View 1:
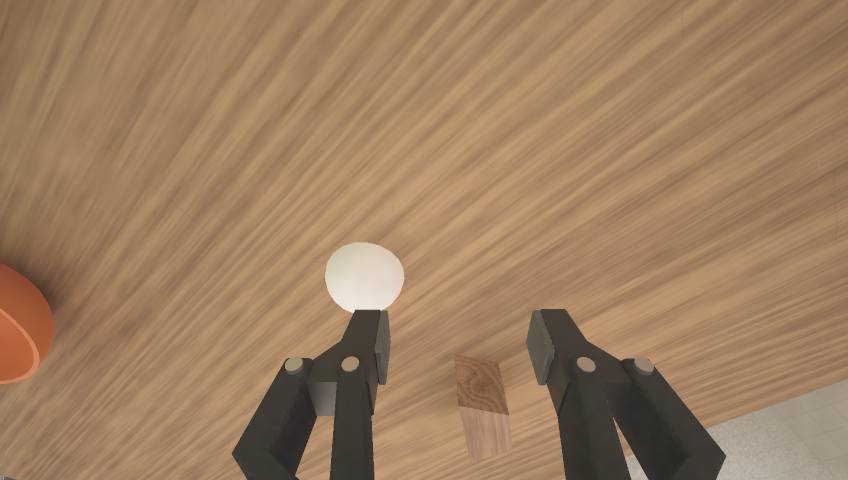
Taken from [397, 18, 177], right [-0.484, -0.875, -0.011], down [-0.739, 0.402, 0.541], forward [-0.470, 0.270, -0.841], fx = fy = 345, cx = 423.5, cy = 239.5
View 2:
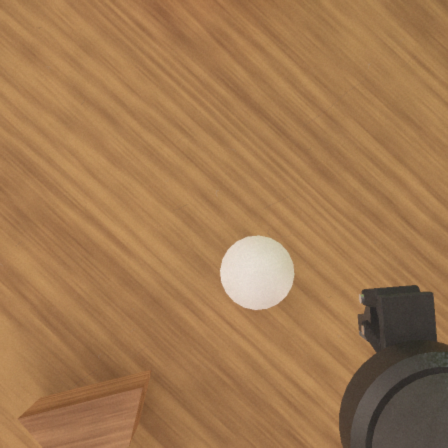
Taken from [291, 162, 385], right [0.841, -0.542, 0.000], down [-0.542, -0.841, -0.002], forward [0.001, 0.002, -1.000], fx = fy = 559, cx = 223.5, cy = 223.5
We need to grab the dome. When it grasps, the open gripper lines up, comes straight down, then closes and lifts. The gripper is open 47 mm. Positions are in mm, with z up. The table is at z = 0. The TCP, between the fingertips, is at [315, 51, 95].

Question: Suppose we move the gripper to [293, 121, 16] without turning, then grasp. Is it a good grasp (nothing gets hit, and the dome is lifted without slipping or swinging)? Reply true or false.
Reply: false

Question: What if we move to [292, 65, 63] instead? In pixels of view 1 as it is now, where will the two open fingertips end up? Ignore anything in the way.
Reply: [397, 315] and [499, 315]

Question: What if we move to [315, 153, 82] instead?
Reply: [201, 380] and [304, 380]

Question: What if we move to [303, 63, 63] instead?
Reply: [387, 297] and [494, 297]

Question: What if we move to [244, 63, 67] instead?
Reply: [448, 379] and [540, 379]
